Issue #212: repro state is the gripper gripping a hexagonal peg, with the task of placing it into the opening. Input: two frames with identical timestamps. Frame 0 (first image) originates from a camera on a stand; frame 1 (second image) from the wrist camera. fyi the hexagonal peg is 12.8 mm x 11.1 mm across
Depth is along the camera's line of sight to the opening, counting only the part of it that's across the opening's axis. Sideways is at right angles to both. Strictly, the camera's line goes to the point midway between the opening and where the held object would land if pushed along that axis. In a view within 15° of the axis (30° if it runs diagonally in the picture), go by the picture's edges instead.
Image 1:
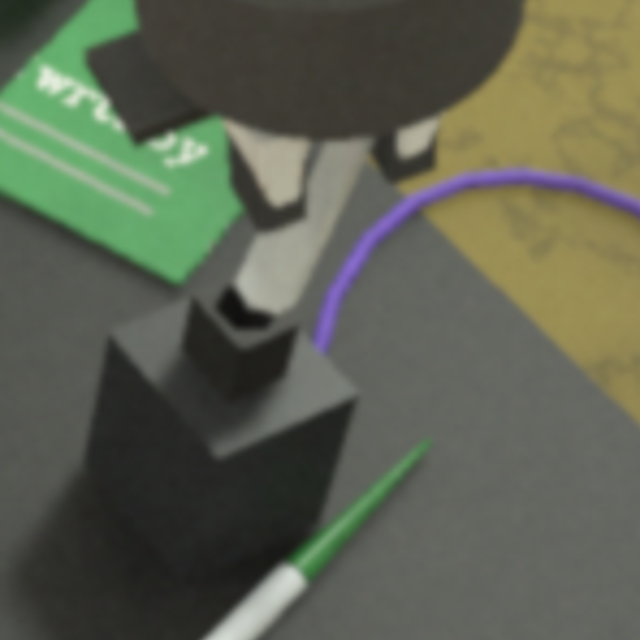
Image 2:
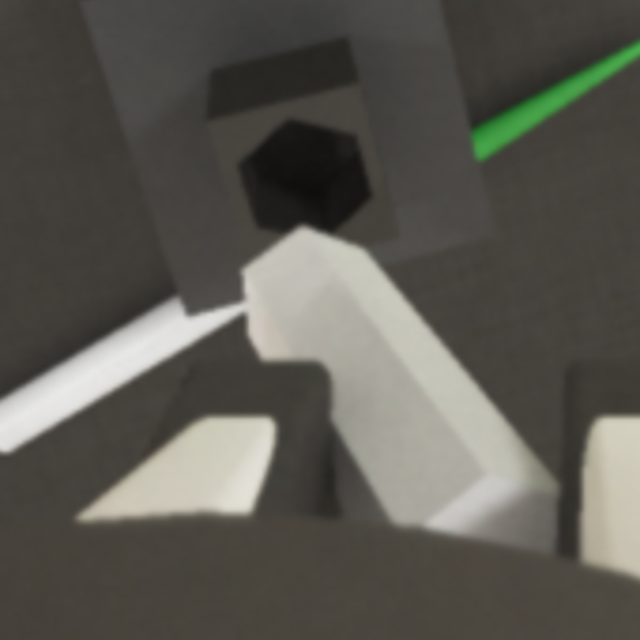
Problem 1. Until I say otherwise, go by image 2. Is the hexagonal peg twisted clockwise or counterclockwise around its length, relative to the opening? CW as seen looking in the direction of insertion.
clockwise
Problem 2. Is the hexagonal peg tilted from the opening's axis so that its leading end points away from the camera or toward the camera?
away
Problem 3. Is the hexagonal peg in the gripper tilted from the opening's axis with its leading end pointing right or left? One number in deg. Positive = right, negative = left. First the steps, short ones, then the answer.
Leading end at (306, 292)
30 mm back along its center line: (402, 433)
If it were straight, that would be at (322, 460)
The difference has a component of 82.9 px right
At about 13.76 px/mm, that's 82.9 / 13.76 = 6.0 mm
Its tail end leans asin(6.0 / 30) = 12° that way, so its leading end points left
So: -12
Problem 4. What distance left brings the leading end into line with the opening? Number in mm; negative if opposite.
-0.9
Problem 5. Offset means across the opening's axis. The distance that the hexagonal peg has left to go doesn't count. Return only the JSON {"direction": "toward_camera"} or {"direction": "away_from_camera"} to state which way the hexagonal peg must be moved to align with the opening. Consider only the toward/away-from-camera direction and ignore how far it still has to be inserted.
{"direction": "toward_camera"}
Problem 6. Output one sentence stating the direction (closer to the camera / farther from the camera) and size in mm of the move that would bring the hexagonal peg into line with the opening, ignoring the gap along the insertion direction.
Move it 6.1 mm closer to the camera.
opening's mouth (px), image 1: (246, 308)
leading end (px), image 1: (266, 292)
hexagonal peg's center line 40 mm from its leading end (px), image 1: (332, 151)
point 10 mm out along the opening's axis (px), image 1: (253, 278)
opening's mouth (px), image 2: (306, 181)
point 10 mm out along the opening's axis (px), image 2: (310, 218)
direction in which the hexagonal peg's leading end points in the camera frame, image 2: [-0.41, -0.27, 0.87]
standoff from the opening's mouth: 12.7 mm
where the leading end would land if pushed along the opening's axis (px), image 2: (302, 239)
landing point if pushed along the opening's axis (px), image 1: (256, 331)
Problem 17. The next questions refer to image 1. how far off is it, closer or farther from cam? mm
closer, 5.4 mm
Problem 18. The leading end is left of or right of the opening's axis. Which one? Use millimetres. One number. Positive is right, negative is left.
3.0
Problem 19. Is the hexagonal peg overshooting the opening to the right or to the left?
right
